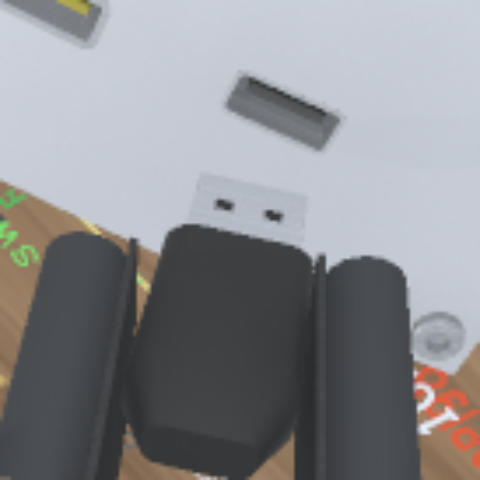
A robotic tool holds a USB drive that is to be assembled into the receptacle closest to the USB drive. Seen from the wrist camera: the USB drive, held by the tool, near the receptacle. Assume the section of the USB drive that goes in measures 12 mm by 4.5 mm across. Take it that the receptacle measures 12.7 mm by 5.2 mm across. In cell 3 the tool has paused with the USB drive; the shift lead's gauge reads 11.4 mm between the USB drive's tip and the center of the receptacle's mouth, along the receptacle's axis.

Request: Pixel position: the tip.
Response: x=250, y=199

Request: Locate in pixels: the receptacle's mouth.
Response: x=282, y=113

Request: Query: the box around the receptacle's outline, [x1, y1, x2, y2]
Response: [223, 72, 341, 152]

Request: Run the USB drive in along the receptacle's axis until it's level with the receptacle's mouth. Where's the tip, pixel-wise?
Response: x=260, y=148

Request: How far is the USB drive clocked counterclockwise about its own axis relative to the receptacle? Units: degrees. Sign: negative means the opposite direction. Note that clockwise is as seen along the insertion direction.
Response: +14

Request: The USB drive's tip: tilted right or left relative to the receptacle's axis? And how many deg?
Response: 0°

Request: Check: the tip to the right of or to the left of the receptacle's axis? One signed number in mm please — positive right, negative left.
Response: -1.8

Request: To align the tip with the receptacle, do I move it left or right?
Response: right

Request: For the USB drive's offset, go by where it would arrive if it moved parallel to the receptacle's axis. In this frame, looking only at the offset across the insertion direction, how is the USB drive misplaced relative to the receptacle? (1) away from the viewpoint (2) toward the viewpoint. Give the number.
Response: 1

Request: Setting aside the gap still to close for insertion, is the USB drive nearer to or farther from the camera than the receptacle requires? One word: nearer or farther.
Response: farther

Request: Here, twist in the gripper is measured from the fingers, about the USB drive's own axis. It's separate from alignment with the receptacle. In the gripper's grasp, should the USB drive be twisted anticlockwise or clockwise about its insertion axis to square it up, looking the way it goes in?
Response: Anticlockwise

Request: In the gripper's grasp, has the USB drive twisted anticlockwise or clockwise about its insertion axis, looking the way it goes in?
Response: Clockwise
